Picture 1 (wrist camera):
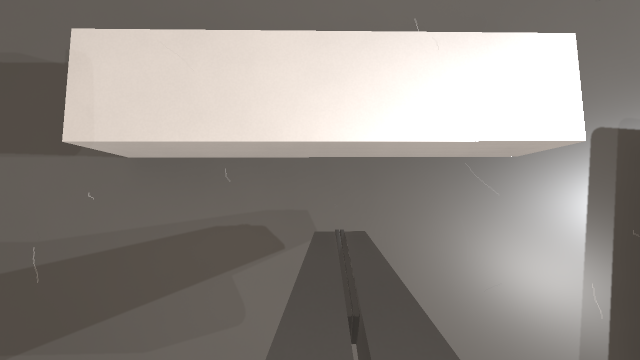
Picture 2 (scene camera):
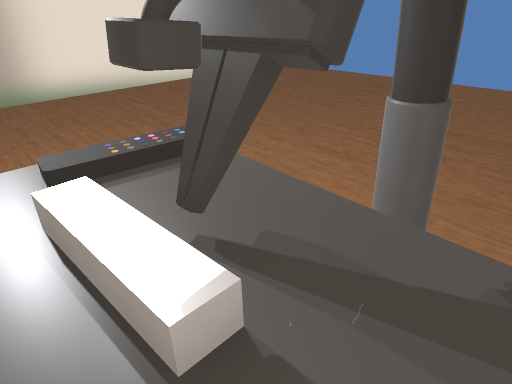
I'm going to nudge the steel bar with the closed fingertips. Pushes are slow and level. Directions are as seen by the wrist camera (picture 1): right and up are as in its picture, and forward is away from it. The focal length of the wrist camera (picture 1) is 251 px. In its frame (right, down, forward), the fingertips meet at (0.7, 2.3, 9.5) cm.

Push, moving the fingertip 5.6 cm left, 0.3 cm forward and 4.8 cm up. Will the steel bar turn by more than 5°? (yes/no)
yes
